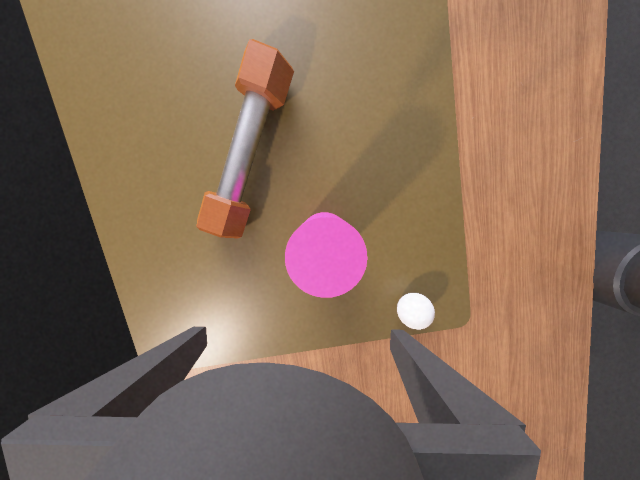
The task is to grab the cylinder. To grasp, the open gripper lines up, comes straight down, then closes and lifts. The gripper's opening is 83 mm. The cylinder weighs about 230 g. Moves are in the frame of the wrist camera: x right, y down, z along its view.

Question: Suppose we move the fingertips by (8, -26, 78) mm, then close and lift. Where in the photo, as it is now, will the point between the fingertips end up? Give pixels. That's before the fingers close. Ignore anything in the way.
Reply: (317, 262)

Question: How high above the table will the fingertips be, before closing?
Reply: 77 mm

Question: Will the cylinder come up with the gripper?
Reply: Yes

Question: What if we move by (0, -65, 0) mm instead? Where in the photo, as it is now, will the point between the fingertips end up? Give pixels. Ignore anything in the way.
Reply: (298, 193)

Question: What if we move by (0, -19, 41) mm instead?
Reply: (304, 278)

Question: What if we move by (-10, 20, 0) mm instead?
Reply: (276, 381)

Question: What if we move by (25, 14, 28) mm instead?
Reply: (346, 339)

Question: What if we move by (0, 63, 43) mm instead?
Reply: (304, 404)

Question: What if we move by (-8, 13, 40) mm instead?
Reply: (291, 328)

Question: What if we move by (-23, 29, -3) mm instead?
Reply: (244, 406)

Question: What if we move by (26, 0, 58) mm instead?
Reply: (343, 301)
